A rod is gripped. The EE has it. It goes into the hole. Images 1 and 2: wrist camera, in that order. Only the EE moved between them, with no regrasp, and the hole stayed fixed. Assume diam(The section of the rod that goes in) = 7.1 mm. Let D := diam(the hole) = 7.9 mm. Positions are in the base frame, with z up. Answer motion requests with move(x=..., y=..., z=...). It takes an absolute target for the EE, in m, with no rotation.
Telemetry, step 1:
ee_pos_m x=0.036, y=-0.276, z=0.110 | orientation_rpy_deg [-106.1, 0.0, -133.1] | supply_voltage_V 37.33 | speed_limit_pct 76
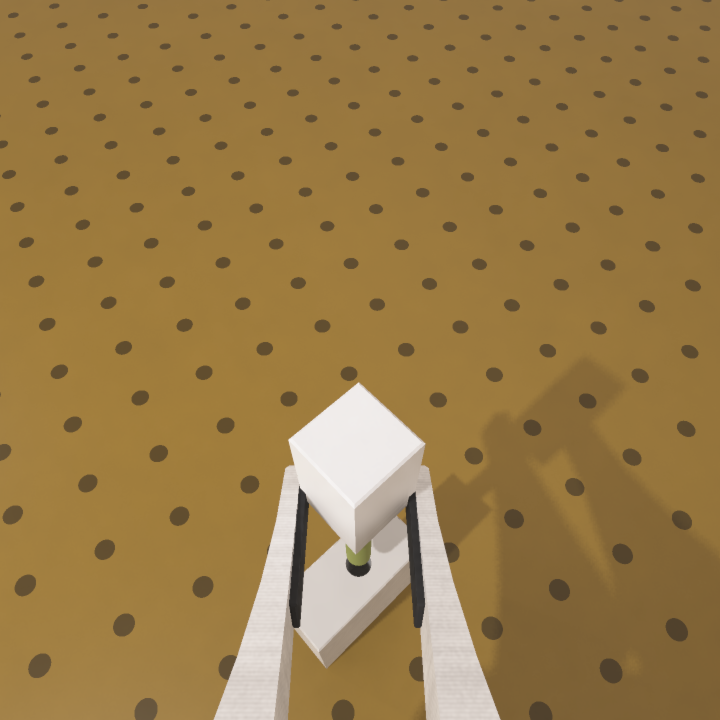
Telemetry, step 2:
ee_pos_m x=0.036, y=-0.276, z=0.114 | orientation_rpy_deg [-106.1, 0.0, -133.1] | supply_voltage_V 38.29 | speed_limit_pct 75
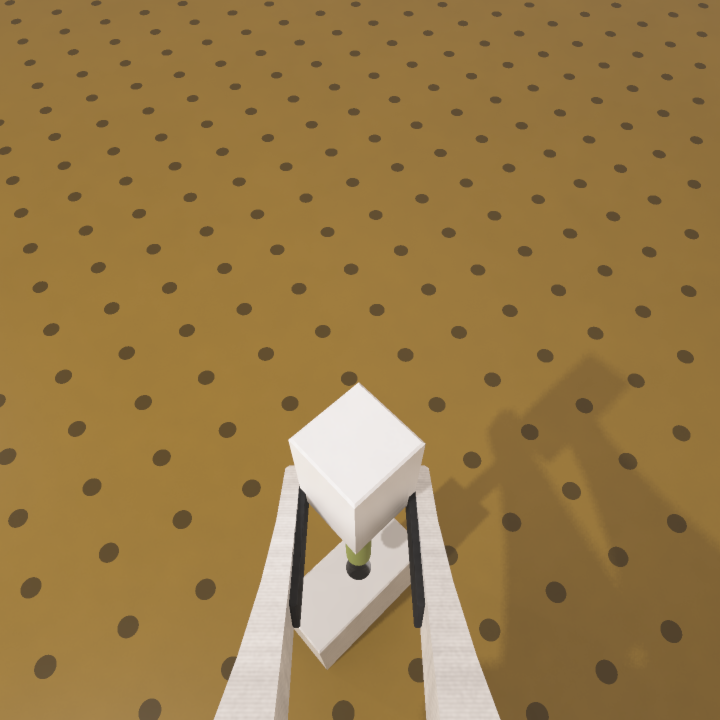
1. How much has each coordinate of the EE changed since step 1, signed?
x=0.000, y=0.000, z=0.004

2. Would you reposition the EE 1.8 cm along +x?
move(x=0.054, y=-0.276, z=0.114)

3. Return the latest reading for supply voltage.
38.29 V
